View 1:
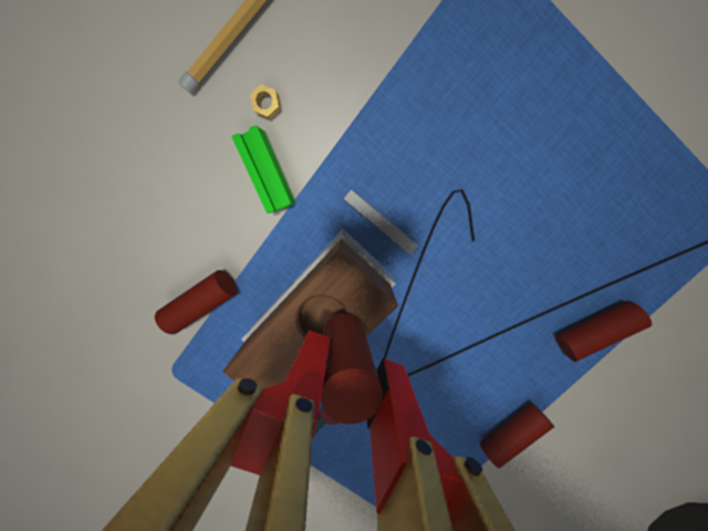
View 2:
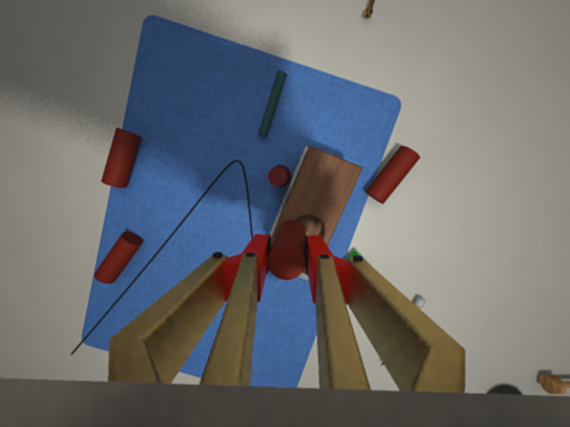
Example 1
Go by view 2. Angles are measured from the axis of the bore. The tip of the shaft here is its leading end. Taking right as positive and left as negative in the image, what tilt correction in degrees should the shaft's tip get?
-4°
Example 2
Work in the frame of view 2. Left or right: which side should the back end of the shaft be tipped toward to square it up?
Right
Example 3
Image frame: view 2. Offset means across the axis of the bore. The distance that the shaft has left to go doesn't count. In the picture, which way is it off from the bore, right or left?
left
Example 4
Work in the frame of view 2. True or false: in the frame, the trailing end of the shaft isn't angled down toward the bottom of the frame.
False
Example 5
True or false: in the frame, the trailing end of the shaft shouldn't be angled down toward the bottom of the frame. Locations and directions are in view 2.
True
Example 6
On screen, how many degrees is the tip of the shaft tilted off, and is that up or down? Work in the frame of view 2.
4°, up
